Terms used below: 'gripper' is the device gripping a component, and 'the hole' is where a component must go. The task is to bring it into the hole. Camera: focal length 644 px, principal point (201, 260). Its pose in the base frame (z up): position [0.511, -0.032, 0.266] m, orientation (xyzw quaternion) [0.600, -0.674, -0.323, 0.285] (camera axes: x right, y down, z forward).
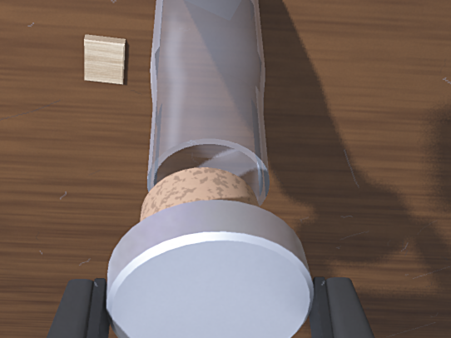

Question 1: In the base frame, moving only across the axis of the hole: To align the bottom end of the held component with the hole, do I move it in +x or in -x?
-x

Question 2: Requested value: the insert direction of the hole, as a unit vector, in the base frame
[0.00, 0.00, -1.00]

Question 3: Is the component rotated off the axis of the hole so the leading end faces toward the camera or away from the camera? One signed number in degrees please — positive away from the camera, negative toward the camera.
6

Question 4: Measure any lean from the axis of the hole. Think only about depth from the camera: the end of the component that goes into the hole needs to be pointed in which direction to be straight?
Toward the camera

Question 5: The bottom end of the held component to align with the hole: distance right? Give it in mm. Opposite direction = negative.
2.1

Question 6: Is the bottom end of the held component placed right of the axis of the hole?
no

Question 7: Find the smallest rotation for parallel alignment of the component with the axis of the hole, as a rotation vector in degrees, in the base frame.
[-5, -5, 0]

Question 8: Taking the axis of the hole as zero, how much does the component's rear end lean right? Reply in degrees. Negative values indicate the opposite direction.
5

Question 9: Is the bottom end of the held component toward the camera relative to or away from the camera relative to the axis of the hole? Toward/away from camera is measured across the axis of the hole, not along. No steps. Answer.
toward

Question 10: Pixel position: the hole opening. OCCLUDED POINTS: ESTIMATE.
(208, 185)

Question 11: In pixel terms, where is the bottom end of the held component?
(199, 214)

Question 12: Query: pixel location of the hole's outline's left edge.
(153, 186)

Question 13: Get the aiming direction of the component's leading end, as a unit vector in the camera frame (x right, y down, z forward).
[-0.08, -0.71, 0.70]

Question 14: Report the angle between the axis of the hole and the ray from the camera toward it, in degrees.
44

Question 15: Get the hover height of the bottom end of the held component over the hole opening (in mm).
26.5

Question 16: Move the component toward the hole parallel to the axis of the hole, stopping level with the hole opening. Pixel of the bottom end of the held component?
(200, 138)
